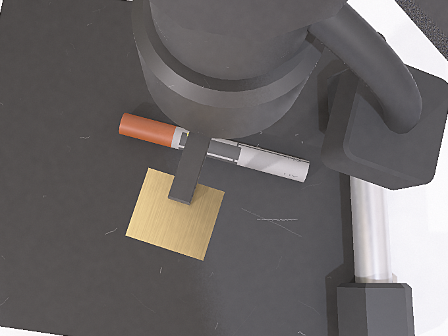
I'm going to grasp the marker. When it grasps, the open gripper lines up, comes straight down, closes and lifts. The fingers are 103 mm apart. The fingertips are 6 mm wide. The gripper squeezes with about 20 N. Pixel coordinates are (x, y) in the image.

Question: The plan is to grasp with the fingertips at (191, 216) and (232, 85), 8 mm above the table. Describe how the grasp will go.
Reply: It's held firmly, and lifts cleanly.
